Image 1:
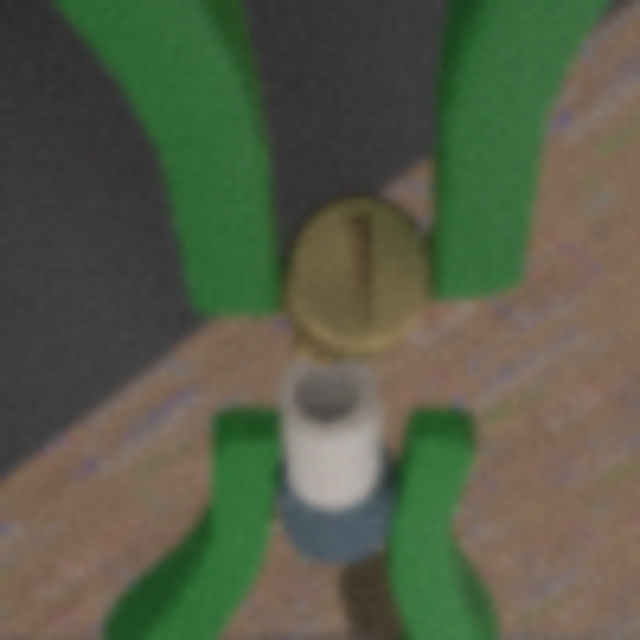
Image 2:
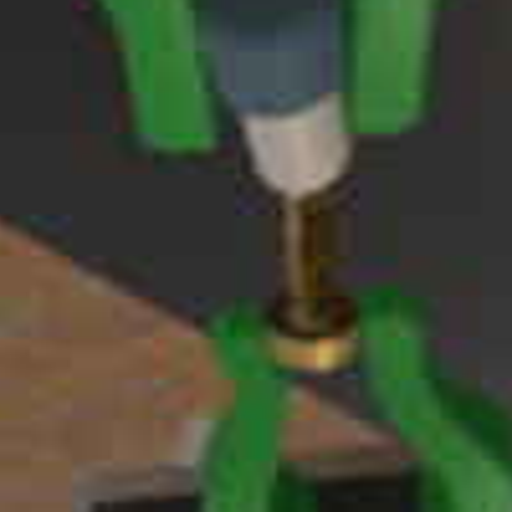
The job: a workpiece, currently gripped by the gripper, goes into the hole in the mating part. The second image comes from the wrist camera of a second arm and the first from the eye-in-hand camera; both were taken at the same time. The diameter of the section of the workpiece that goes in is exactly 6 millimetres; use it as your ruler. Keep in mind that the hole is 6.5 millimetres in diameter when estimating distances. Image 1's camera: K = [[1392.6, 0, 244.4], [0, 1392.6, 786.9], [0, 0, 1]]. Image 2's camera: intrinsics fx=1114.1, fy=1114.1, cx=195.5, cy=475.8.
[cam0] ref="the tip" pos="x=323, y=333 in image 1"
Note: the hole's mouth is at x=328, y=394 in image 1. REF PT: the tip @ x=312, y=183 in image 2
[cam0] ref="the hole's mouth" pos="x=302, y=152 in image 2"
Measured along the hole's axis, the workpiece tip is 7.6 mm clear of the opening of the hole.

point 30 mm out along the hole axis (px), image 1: x=311, y=165
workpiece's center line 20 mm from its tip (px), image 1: x=356, y=277
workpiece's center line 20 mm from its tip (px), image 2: x=312, y=328
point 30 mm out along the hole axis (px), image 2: x=336, y=292
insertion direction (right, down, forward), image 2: [-0.23, -0.33, -0.92]
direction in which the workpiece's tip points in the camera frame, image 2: [-0.07, -0.69, -0.72]
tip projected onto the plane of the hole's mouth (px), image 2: x=302, y=141
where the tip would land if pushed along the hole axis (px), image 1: x=327, y=381

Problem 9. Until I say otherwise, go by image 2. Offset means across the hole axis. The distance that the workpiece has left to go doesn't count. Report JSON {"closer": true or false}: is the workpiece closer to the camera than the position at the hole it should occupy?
{"closer": false}

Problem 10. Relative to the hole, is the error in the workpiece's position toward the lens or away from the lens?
Away from the lens

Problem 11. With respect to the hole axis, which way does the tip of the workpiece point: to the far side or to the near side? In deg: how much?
far side, 23°

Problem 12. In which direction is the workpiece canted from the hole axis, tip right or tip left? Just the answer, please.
right

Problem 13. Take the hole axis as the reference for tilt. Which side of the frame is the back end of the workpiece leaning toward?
Left
